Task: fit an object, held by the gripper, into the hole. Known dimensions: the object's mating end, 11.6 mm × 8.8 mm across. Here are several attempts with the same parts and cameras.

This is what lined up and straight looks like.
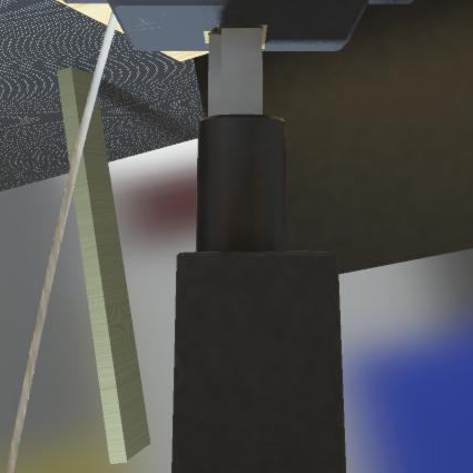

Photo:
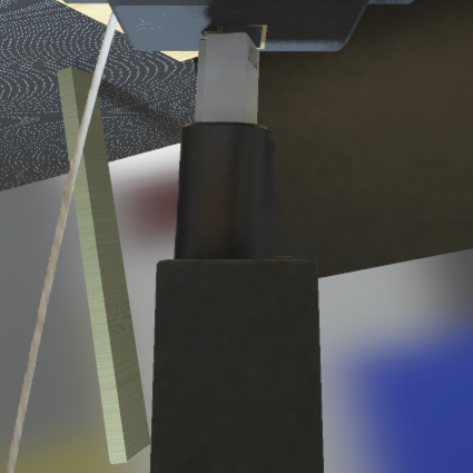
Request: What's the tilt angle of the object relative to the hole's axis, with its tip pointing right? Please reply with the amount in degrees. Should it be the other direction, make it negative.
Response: 2
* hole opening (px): (241, 37)
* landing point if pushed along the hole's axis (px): (234, 35)

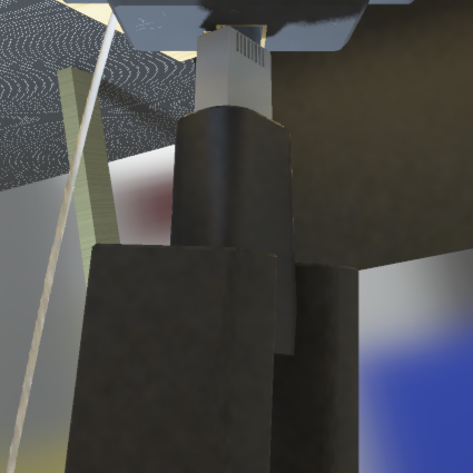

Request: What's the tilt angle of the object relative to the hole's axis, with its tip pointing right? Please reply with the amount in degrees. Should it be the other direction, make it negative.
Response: 0
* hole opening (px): (241, 37)
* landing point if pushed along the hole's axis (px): (234, 33)

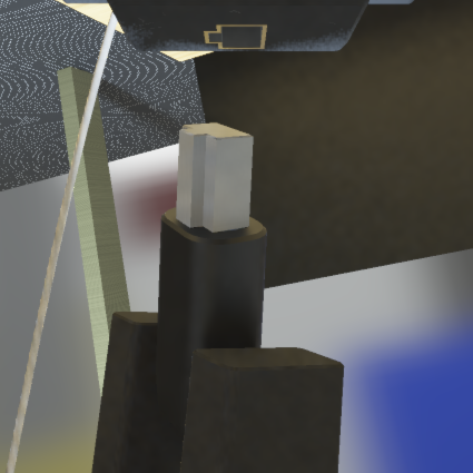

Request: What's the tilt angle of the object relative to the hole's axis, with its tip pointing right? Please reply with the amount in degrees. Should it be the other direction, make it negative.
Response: 2
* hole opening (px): (241, 37)
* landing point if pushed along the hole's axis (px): (217, 33)

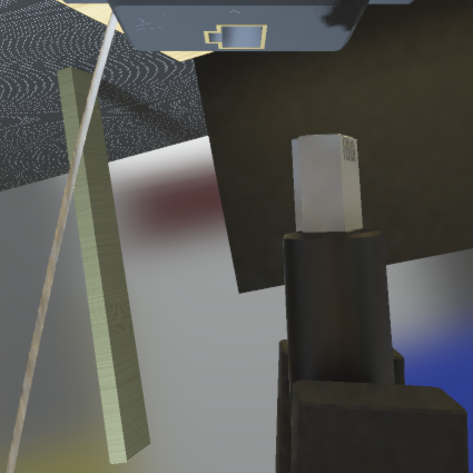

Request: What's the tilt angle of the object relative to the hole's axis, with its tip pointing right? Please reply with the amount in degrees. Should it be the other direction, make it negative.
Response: -2
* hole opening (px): (241, 37)
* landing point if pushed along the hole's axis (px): (324, 36)

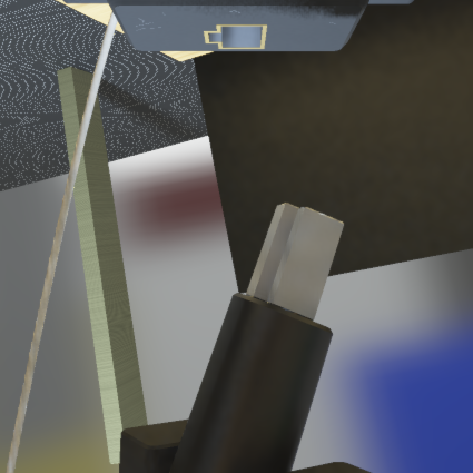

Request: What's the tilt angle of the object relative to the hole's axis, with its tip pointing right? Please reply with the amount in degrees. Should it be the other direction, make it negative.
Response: 20
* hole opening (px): (241, 37)
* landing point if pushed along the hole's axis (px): (307, 37)

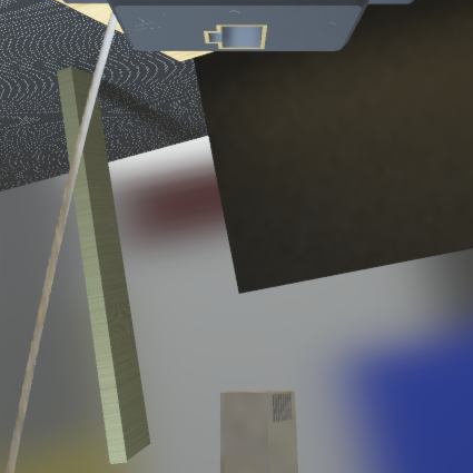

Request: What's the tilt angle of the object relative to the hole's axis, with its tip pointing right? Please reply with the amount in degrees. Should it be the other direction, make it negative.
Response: -1
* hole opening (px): (241, 37)
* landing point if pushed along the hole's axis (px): (258, 37)

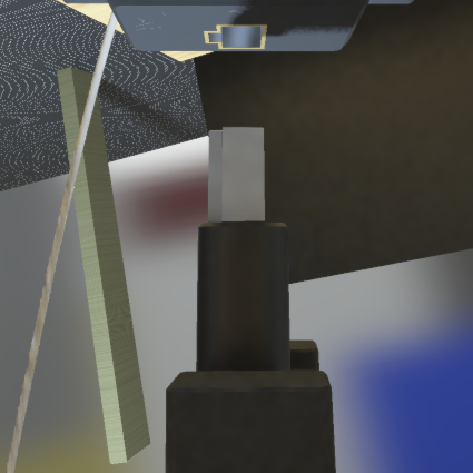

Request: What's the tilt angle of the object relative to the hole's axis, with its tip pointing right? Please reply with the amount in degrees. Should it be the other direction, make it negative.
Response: 0
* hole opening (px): (241, 37)
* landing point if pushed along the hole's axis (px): (241, 40)
